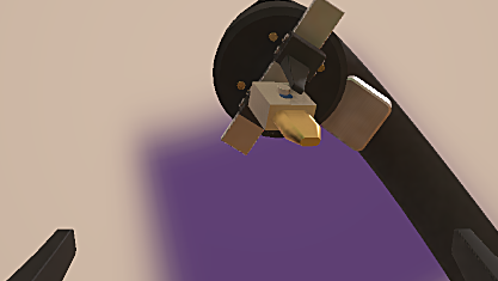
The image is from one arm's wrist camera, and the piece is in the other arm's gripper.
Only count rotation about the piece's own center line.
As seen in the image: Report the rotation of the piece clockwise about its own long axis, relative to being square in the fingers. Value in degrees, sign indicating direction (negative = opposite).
-24.2
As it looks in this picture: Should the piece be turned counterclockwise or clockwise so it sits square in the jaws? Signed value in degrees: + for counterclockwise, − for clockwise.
-24.2
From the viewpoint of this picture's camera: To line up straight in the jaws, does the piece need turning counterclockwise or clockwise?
clockwise
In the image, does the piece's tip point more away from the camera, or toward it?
toward
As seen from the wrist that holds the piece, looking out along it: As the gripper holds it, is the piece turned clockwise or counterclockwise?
clockwise
